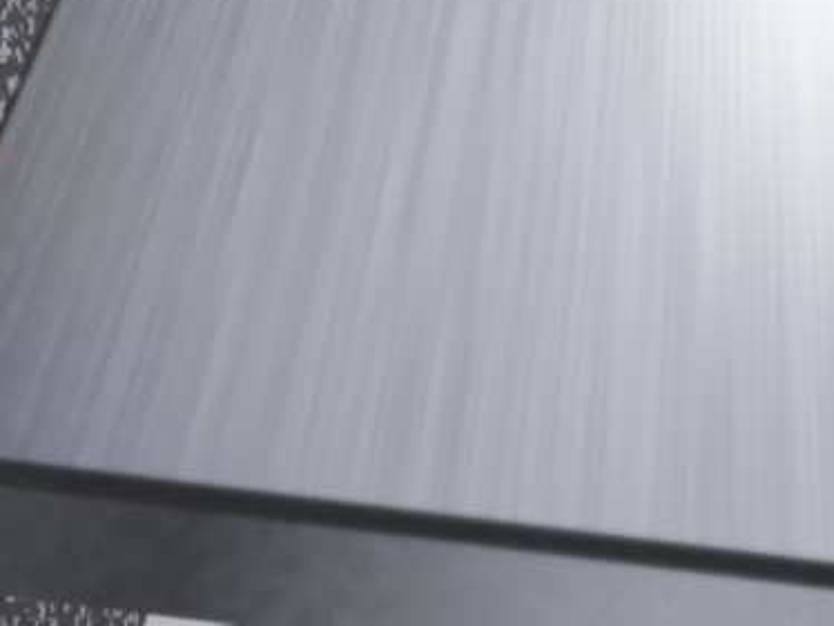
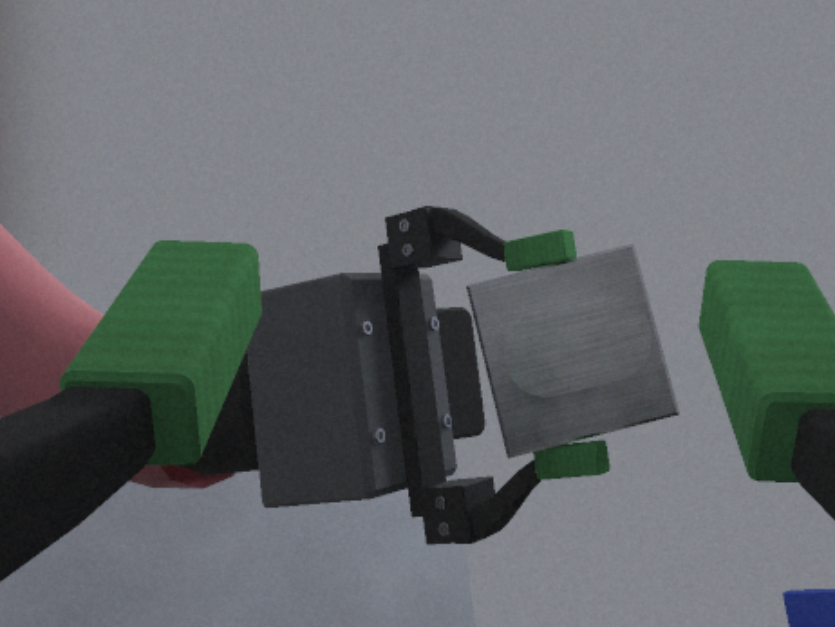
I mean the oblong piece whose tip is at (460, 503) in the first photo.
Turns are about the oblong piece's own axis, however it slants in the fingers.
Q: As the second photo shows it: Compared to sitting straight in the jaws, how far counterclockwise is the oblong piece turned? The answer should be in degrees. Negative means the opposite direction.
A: 6
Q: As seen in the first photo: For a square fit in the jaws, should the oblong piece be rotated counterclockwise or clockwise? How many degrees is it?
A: counterclockwise, 6°
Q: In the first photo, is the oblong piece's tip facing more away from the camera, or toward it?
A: away
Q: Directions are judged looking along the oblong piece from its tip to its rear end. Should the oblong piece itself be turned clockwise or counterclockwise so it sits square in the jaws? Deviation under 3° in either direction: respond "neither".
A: clockwise
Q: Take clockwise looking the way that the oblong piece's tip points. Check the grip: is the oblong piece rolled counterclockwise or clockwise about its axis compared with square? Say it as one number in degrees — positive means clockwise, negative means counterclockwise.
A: 6
